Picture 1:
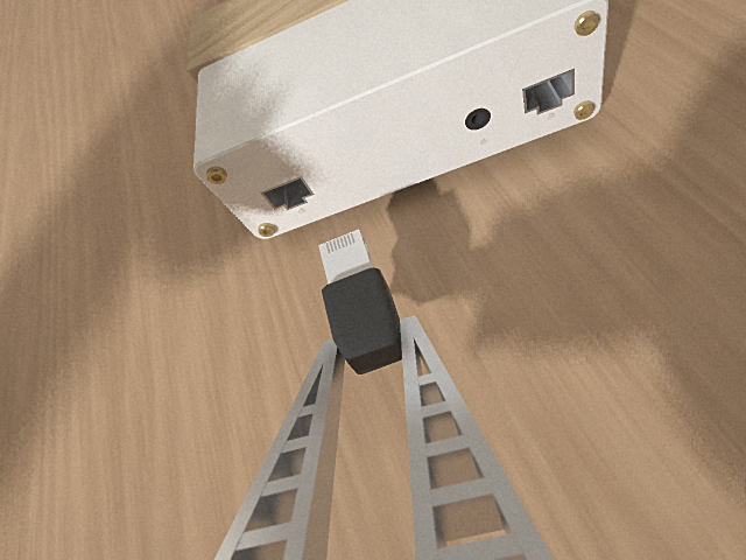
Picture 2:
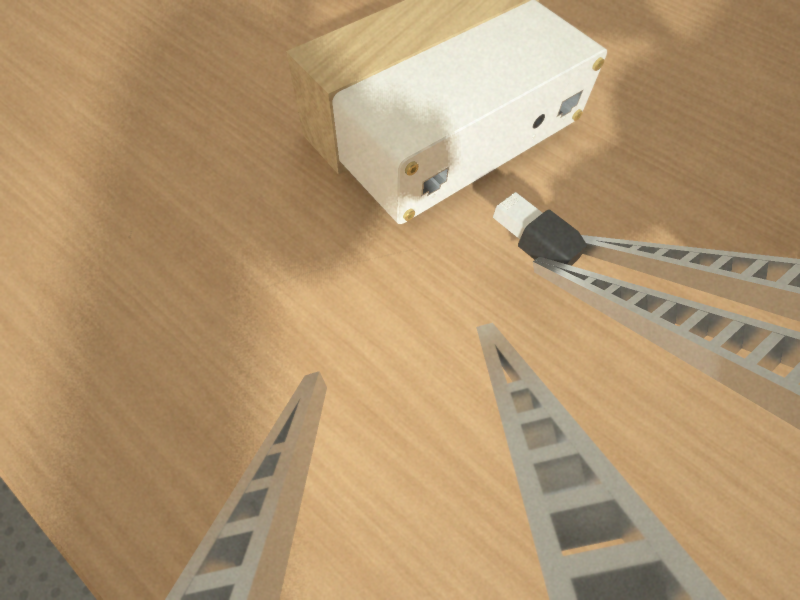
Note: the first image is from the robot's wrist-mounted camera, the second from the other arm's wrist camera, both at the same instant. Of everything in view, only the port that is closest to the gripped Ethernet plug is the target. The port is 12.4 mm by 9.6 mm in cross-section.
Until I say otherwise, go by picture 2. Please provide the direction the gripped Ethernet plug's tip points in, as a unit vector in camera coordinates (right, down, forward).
[-0.68, -0.65, 0.34]

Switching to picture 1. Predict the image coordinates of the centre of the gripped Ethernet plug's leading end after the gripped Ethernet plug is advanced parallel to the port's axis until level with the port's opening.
(331, 176)

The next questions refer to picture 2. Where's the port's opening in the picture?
(435, 181)

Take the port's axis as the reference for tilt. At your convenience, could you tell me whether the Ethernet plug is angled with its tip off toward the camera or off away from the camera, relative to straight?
Toward

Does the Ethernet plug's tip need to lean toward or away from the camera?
It needs to lean away from the camera.

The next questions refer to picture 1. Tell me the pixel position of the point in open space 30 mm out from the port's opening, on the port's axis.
(295, 274)

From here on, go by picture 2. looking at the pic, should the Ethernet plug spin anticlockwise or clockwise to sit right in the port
anticlockwise

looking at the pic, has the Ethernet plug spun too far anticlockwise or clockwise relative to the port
clockwise

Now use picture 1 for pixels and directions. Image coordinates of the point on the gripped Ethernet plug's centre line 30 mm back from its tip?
(370, 339)

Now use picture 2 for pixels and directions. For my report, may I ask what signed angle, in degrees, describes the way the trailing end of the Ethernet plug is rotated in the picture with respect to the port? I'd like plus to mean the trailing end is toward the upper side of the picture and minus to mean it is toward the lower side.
+5°

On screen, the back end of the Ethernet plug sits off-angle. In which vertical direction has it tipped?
Up

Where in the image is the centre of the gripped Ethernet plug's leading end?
(503, 204)

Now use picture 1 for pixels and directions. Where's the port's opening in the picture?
(287, 193)

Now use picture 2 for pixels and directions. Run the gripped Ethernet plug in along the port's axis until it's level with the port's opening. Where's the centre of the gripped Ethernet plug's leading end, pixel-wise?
(462, 165)

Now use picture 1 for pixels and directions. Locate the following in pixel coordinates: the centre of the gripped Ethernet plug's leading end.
(342, 243)

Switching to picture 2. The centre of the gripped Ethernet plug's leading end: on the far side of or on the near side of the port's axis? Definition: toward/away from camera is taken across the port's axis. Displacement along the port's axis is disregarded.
far side

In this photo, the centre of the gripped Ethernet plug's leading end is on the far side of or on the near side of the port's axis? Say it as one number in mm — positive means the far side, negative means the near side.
8.1

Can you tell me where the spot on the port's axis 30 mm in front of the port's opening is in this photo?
(483, 229)

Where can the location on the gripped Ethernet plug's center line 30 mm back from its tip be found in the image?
(563, 251)

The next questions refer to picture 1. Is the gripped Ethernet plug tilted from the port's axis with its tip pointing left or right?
left

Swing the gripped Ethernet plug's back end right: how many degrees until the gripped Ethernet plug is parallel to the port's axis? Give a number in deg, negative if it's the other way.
-5
